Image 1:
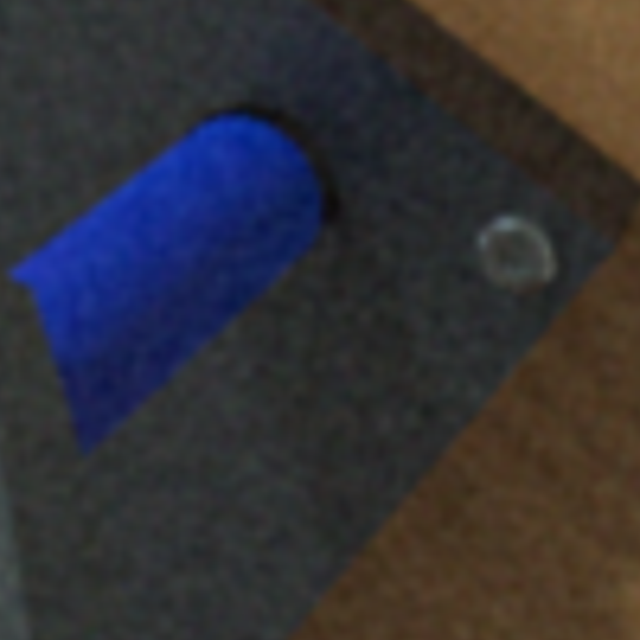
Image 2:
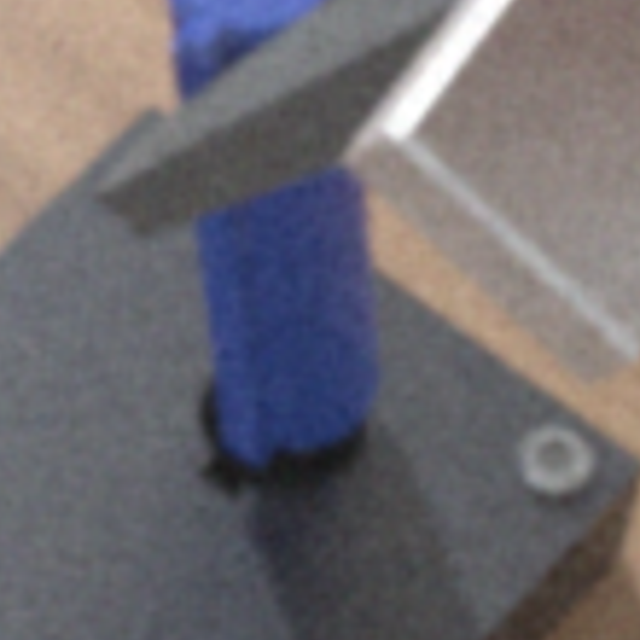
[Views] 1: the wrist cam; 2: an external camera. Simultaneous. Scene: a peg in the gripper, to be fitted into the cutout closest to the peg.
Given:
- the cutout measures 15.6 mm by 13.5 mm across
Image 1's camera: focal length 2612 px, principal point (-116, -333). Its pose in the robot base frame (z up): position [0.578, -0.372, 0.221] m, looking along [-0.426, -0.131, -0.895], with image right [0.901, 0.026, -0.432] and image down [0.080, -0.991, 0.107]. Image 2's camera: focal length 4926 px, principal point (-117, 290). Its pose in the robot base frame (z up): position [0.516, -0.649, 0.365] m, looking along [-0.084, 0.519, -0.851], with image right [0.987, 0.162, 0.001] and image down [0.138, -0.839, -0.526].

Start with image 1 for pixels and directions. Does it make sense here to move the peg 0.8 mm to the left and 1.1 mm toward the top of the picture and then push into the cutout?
No. That move goes the wrong way. Tilt the peg's rear end 6 degrees to the right and 5 degrees toward the top of the picture, pivoting on its tip. Twist it 7 degrees clockwise, as seen from its rear end. Shift the peg 0.8 mm to the left and 1.1 mm toward the bottom of the picture. Then push it straight in.
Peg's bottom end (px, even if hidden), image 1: (250, 190)
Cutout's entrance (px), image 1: (255, 188)
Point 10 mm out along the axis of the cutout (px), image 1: (217, 223)
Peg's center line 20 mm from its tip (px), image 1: (142, 282)
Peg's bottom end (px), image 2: (300, 380)
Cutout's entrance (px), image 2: (285, 414)
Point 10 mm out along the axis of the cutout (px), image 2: (294, 351)
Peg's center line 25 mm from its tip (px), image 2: (284, 235)
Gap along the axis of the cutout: 3.9 mm
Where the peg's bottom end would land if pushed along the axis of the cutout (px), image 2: (296, 404)
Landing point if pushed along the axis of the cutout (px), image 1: (264, 177)
